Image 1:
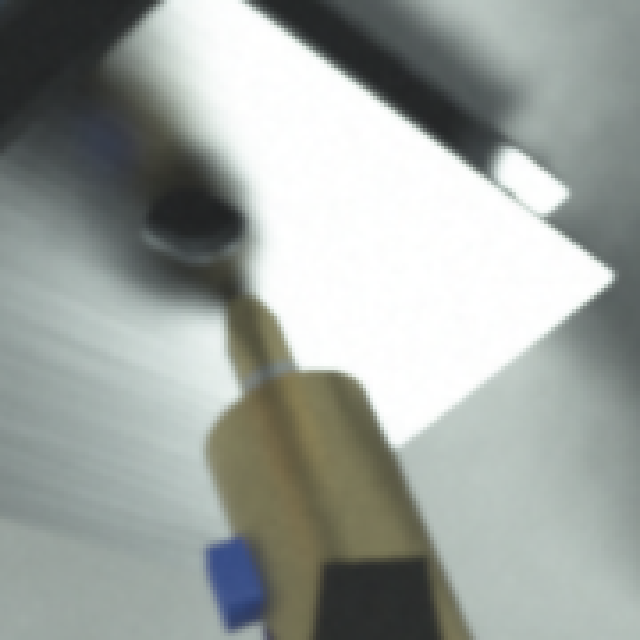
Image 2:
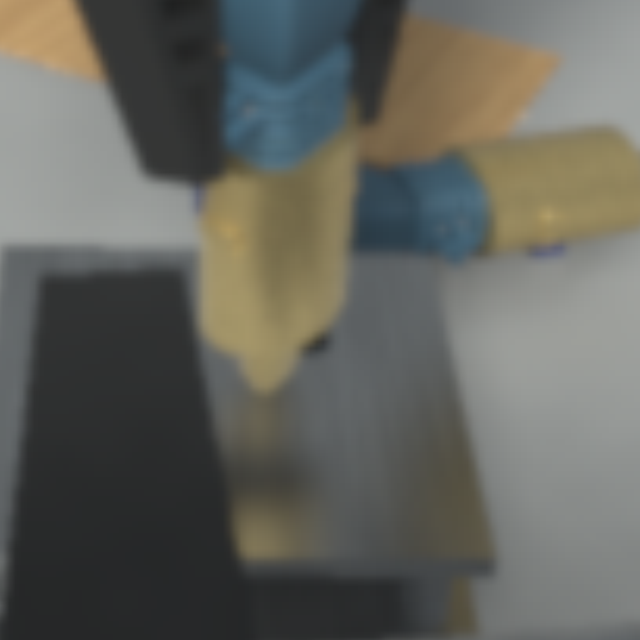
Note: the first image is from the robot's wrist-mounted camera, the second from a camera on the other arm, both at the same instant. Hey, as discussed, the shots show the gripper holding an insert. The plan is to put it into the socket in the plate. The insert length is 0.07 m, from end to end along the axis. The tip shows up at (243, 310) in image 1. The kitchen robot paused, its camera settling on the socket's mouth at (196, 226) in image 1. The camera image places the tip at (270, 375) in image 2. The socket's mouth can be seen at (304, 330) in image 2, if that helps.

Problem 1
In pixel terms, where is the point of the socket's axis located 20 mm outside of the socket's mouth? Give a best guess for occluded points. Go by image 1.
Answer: (258, 422)
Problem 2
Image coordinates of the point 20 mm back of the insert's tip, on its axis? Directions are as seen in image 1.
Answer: (322, 516)
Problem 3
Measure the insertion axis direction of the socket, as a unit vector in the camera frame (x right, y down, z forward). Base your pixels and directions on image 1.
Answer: [-0.37, -0.72, 0.58]
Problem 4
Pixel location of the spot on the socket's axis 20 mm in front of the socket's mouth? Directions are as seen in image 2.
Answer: (320, 184)
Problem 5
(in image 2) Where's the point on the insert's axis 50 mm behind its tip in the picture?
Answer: (287, 20)
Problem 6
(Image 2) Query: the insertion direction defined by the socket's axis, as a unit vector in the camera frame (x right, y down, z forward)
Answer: [-0.11, 0.91, 0.39]
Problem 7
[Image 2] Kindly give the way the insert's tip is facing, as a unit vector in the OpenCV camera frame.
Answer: [-0.07, 0.83, 0.55]
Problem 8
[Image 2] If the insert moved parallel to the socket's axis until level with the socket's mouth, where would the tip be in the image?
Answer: (269, 380)
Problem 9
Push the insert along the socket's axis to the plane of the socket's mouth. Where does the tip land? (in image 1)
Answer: (241, 305)
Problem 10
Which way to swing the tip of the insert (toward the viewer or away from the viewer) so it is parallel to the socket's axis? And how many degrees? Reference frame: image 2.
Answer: toward, 10°
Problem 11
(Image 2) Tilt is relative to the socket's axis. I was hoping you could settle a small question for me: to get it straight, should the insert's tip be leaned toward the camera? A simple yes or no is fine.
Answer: Yes
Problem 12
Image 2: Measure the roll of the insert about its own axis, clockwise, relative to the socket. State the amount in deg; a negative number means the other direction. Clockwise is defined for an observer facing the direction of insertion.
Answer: 42
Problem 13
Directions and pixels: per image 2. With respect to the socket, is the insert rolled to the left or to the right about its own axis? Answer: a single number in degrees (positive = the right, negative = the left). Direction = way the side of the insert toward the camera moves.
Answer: -42
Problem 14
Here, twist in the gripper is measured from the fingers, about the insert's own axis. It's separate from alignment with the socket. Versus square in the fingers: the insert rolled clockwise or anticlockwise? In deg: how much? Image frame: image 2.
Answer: anticlockwise, 1°
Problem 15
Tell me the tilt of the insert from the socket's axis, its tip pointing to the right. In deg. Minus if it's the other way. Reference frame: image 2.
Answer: 2
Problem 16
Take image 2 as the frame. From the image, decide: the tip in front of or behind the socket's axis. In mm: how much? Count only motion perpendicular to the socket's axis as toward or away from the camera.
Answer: in front, 10.1 mm
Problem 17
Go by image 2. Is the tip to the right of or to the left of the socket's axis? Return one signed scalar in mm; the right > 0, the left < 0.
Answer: -3.3
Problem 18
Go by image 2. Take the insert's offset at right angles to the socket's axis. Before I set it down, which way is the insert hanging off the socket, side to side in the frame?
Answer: Left
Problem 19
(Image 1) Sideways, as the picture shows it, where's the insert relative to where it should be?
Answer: Too far right
